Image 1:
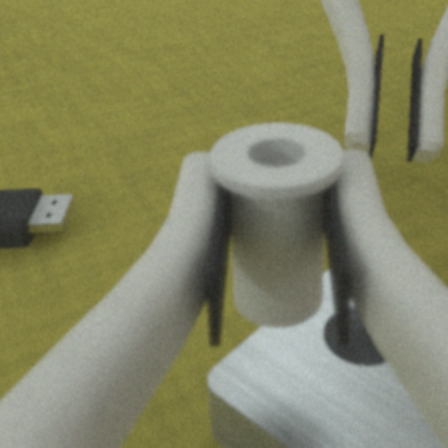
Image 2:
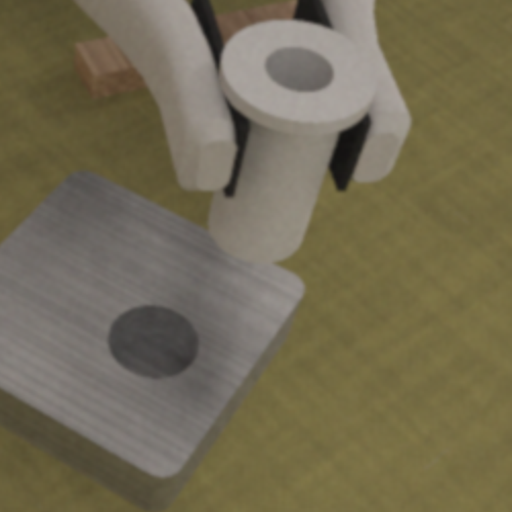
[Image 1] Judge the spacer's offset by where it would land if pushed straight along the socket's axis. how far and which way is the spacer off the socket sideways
16 mm left
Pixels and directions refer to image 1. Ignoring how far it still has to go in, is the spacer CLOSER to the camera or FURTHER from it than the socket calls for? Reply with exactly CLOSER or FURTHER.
CLOSER
